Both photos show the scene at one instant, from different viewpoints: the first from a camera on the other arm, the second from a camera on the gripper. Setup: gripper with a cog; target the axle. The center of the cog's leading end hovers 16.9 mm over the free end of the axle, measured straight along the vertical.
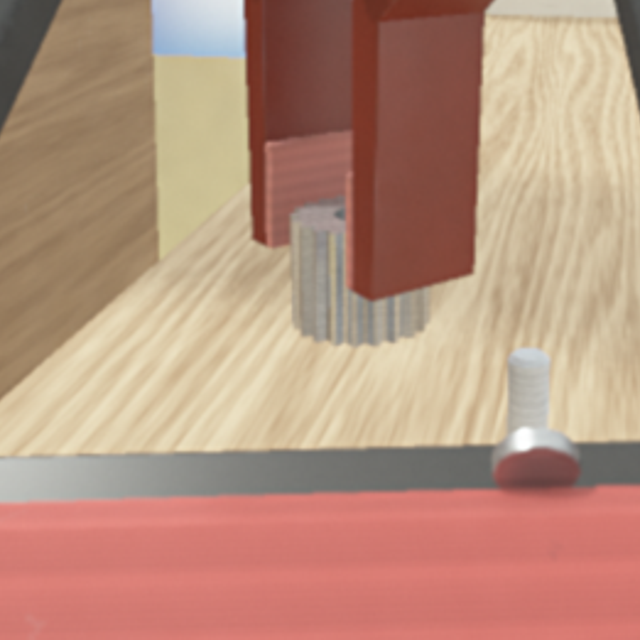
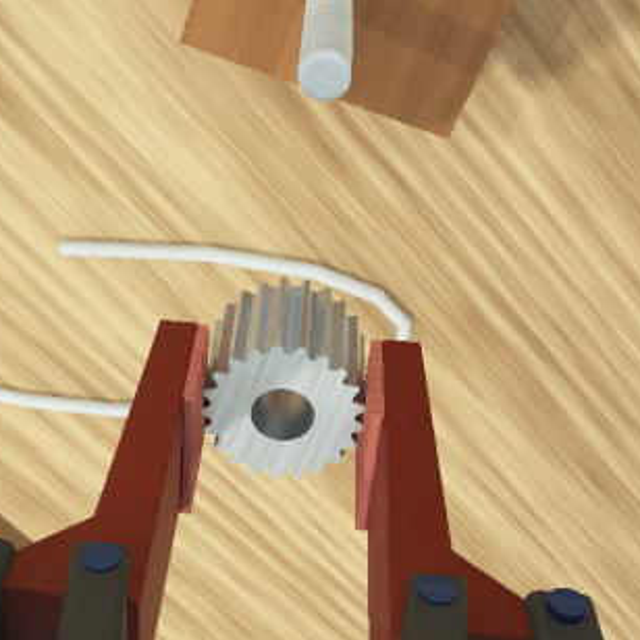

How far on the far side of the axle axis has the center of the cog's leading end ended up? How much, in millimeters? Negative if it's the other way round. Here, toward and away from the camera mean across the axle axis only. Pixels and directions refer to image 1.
-24

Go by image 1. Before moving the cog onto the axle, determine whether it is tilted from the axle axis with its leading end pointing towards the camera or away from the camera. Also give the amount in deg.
0°
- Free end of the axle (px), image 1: (529, 353)
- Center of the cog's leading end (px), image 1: (361, 319)
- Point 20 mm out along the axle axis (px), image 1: (531, 263)
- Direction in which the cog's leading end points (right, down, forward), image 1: [-0.01, 0.99, 0.16]
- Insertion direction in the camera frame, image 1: [-0.01, 0.99, 0.16]
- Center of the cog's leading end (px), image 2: (288, 344)
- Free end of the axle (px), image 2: (324, 78)
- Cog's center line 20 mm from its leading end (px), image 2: (282, 412)
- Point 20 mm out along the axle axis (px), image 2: (320, 125)
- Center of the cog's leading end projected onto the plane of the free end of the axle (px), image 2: (293, 294)
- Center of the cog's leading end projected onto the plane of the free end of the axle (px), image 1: (361, 404)

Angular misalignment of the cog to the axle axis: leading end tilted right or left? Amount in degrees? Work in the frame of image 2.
0°

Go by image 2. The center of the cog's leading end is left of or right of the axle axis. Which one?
Left
